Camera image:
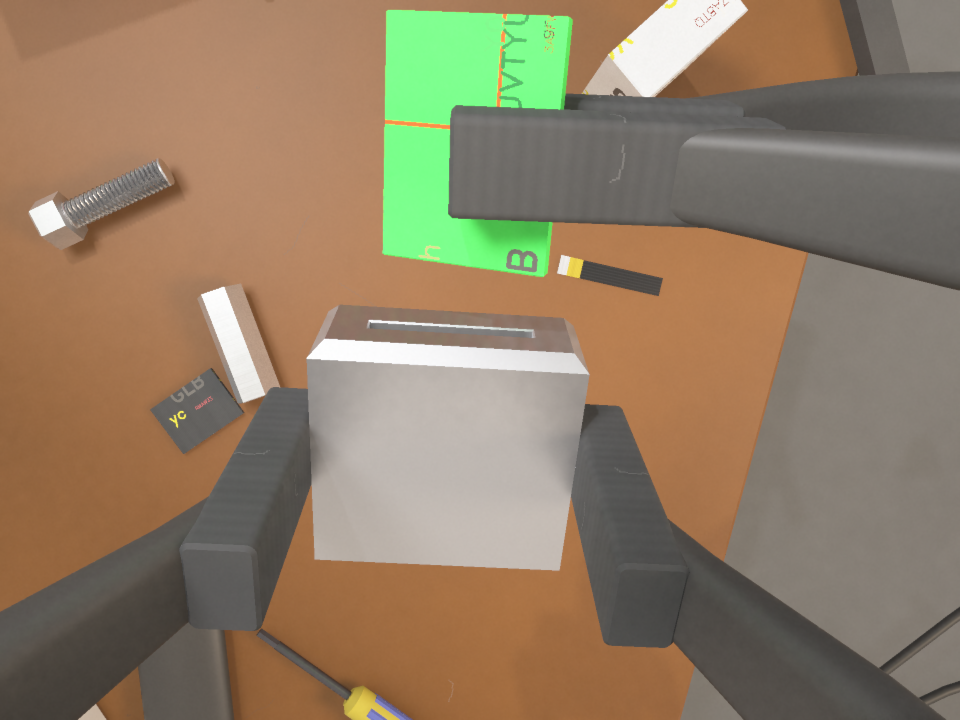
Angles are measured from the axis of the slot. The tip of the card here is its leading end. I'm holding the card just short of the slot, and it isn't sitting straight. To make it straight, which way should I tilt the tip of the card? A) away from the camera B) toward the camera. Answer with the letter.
A

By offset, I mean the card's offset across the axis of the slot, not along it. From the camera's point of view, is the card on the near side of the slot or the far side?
The near side.

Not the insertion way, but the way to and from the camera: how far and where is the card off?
1.5 mm too close to the camera

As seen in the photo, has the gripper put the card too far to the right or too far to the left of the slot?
It has put it too far to the right.

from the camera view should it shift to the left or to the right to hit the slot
to the left

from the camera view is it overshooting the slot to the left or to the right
to the right
